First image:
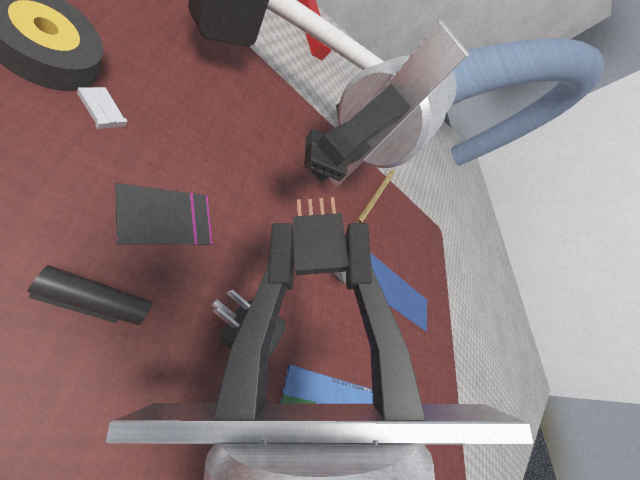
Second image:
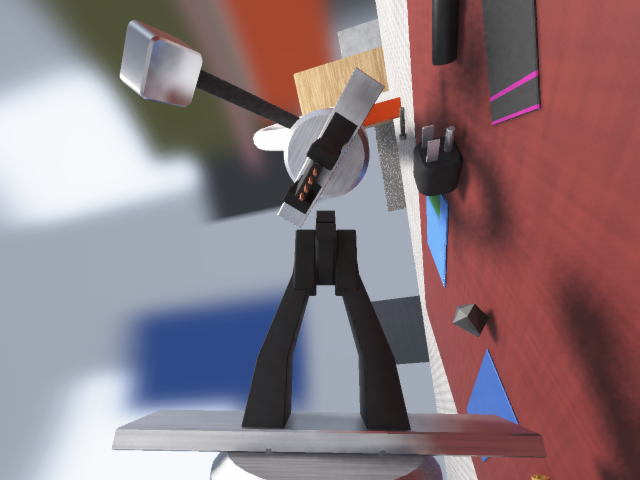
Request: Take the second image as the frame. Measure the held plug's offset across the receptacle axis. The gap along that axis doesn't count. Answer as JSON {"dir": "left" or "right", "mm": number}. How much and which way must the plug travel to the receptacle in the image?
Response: {"dir": "right", "mm": 10.2}
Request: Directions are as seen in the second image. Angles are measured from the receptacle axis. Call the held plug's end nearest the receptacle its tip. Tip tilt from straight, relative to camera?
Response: 5° toward the camera.
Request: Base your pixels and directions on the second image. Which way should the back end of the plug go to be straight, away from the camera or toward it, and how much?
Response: Toward the camera, 5 degrees.
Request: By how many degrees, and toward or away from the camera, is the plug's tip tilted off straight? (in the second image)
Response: 5 degrees, toward the camera.
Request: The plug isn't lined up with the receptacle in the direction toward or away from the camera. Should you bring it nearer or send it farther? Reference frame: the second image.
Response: Farther
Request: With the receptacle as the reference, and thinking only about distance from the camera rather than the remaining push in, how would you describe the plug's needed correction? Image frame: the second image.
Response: Further from the camera
